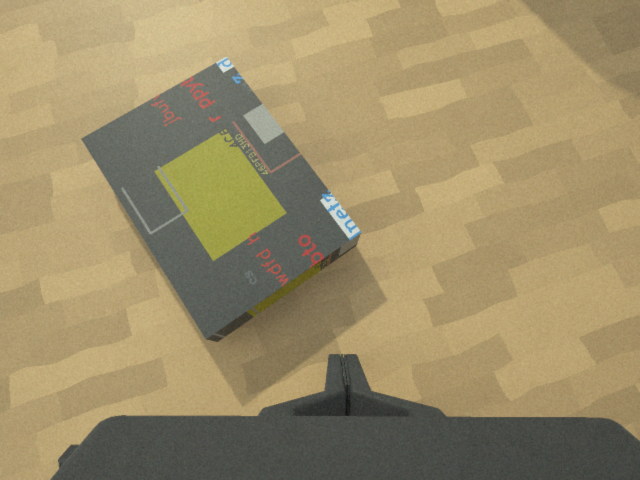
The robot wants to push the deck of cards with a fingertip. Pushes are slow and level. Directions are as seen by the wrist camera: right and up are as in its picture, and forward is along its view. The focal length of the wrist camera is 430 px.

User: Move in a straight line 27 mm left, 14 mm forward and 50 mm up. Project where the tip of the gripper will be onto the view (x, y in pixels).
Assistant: (270, 227)

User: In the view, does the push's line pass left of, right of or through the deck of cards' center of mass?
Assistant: Right of it

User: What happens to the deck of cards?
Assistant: It slides, and turns counterclockwise by about 10° (seen from above).

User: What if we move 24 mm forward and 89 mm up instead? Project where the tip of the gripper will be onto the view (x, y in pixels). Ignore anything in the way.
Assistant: (339, 132)

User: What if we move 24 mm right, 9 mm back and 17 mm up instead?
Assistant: (416, 327)

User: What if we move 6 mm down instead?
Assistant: (342, 386)
